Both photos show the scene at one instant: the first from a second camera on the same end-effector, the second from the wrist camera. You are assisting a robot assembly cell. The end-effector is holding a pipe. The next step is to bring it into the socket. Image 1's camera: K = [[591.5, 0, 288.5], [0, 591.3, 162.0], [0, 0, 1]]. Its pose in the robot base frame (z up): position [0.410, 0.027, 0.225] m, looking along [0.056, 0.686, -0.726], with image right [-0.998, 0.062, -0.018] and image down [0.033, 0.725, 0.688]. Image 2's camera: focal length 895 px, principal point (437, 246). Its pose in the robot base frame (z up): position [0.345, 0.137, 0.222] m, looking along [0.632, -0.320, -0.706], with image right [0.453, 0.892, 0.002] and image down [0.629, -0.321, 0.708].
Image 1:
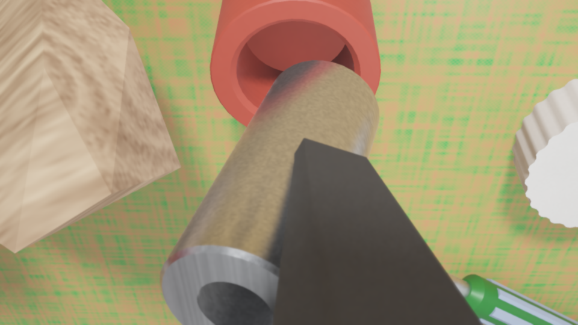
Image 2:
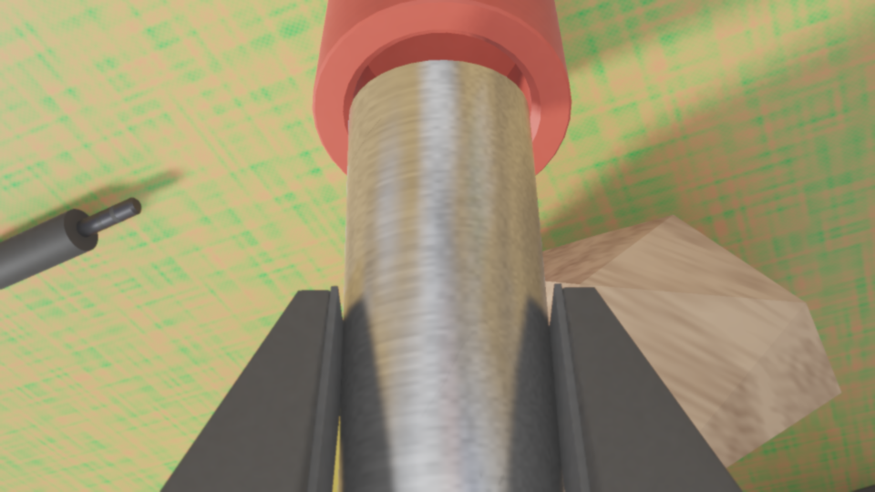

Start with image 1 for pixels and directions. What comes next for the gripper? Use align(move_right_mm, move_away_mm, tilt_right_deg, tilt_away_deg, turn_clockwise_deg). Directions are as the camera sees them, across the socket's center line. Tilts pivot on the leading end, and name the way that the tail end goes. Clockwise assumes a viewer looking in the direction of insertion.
align(-5.9, -2.3, 15, 6, 0)
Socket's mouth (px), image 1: (295, 76)
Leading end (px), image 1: (322, 111)
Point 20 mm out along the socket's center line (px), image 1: (294, 136)
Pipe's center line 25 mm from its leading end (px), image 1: (289, 185)
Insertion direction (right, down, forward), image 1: [0.02, -0.69, 0.73]
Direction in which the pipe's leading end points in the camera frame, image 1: [0.28, -0.59, 0.76]
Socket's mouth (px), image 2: (441, 115)
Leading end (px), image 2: (439, 120)
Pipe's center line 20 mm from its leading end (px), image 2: (443, 253)
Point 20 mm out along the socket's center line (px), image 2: (442, 210)
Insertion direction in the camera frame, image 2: [0.00, -0.71, 0.71]
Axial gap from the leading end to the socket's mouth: 9.3 mm
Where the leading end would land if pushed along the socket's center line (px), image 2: (439, 79)
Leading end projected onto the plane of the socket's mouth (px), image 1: (321, 85)
